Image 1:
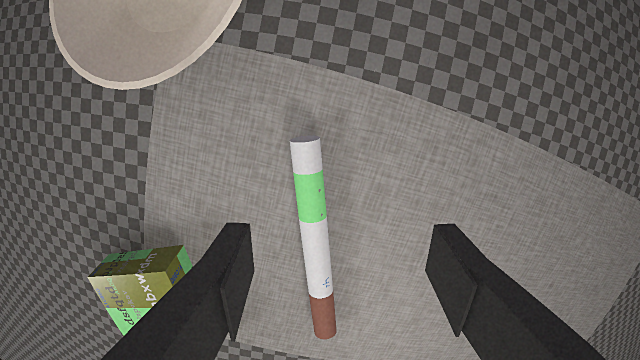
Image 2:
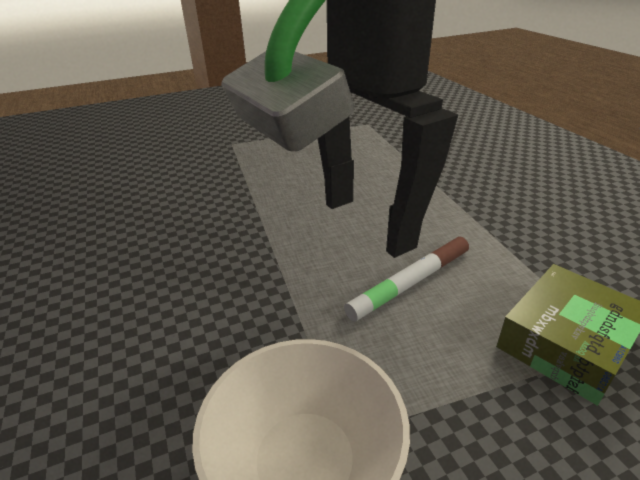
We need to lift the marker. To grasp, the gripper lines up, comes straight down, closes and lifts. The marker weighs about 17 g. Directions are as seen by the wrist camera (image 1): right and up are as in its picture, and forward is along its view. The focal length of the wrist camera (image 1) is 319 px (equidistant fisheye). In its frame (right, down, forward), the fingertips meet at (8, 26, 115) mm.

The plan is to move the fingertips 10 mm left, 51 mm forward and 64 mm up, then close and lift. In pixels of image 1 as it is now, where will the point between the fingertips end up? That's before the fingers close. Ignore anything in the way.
(317, 108)

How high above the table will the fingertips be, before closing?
2 mm

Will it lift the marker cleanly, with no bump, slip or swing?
No

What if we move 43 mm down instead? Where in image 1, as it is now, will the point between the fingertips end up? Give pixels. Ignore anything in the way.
(340, 351)

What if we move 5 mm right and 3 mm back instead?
(356, 251)

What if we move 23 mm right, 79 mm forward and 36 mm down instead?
(369, 278)

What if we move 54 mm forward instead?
(335, 228)
